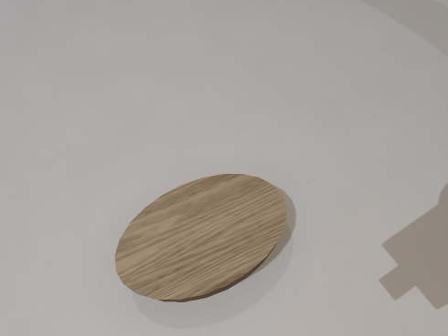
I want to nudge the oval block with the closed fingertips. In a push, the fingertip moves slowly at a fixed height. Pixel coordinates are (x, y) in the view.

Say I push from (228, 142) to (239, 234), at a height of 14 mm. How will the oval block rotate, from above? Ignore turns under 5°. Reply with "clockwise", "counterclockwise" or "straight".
clockwise
